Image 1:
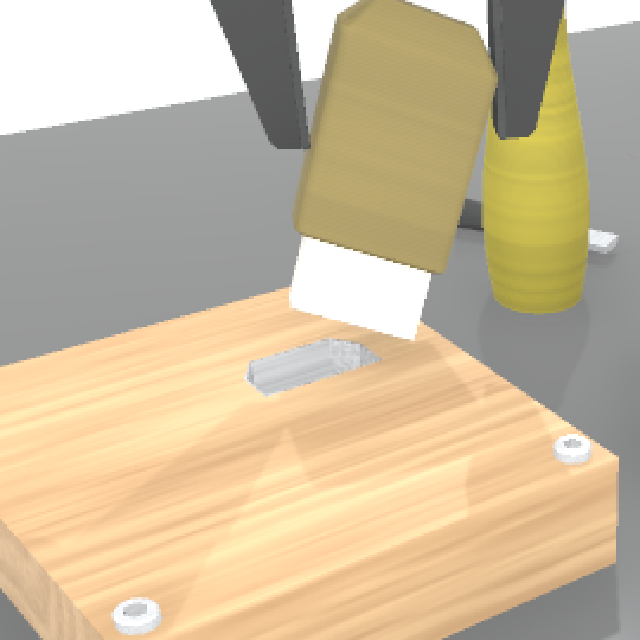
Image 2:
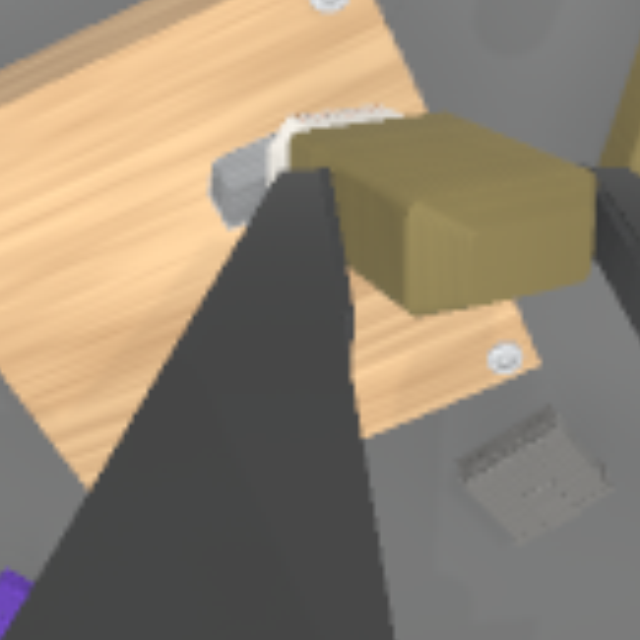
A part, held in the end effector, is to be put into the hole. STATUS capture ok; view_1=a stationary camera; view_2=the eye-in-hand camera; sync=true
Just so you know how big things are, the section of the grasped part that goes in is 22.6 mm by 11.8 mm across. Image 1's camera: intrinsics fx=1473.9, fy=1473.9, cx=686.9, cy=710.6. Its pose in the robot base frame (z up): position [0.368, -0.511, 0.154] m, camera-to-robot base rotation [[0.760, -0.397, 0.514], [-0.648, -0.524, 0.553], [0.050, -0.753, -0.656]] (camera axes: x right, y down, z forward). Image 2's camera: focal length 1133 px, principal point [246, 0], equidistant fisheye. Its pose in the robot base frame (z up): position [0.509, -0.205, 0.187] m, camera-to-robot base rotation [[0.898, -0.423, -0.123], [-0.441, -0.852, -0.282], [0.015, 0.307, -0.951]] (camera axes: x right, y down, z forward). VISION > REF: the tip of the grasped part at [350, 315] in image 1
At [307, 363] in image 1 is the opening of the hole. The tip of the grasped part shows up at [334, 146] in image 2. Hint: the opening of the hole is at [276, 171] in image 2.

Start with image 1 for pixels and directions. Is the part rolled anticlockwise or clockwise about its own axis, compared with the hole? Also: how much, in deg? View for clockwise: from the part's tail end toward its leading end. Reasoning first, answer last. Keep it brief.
Across its leading end, its midline runs from [288, 299] to [409, 332]
Matched to the hole, that would run from [296, 308] to [400, 322]
So it's rolled about 27° clockwise
Final answer: 27° clockwise
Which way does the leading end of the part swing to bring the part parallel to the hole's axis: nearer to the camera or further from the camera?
further
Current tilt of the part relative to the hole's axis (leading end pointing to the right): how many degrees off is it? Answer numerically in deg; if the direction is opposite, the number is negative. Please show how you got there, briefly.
Leading end at [350, 315]
50 mm back along its center line: [420, 36]
If it were straight, that would be at [319, 31]
The difference has a component of 102.8 px to the right
At about 6.07 px/mm, that's 102.8 / 6.07 = 16.9 mm
Its tail end leans asin(16.9 / 50) = 20° that way, so its leading end points to the left
Final answer: -20
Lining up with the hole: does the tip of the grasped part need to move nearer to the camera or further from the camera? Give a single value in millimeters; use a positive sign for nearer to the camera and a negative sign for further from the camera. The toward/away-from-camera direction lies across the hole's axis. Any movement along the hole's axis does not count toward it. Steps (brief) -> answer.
Image 1: leading end at [350, 315], hole at [307, 363]
Image 2: leading end at [334, 146], hole at [276, 171]
Let g be the gap along the axis, d the offset away from image 1's camera, and s the offset to the right in image 1
s ≈ 8.7 mm
In image 1 it looks 8.0 mm out along the axis: 0.89 g + 0.46 d - 0.01 s = 8.0
In image 2 it looks -3.1 mm out along the axis: 0.45 g - 0.89 d + 0.09 s = -3.1
Solving: g = 5.4 mm, d = 7.1 mm
Final answer: 7.1
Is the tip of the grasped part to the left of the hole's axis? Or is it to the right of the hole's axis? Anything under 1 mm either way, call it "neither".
right
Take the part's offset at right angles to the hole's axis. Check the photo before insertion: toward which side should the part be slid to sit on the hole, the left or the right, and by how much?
The left, 8.7 mm
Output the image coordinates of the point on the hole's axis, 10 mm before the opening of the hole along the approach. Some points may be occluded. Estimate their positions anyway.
[300, 313]
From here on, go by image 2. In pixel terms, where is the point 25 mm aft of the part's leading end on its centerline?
[411, 190]
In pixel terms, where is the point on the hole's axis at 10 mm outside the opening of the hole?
[279, 200]
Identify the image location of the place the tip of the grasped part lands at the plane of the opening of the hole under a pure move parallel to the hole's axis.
[331, 132]
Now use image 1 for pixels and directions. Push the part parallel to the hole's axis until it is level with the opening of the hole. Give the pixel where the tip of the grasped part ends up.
[352, 342]
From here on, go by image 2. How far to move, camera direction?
5.6 mm away from the camera.
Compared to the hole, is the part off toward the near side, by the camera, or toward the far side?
Toward the near side, 5.6 mm.
